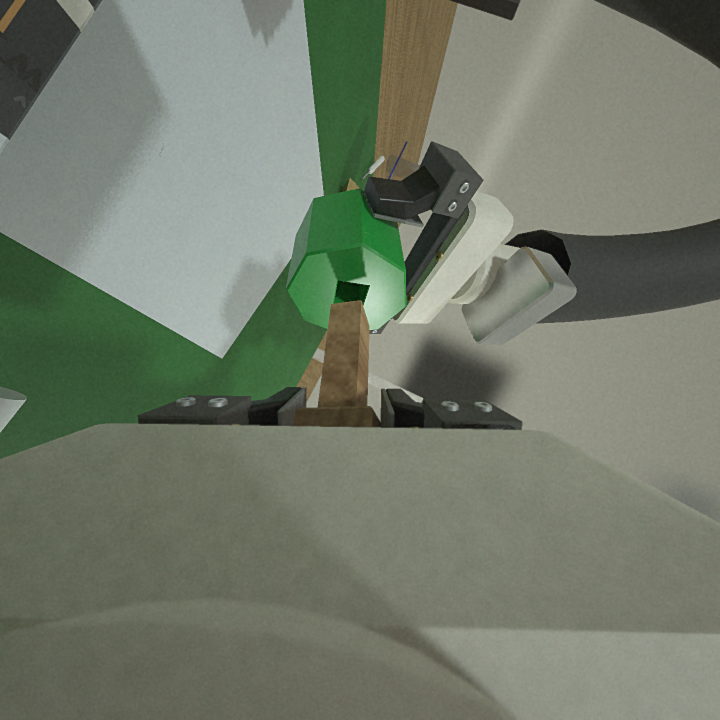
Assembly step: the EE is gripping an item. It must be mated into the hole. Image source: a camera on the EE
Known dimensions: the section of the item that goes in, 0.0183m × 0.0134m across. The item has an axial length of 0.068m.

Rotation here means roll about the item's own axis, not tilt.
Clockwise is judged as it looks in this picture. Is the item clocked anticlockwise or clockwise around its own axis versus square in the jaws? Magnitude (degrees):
Anticlockwise, 13 degrees
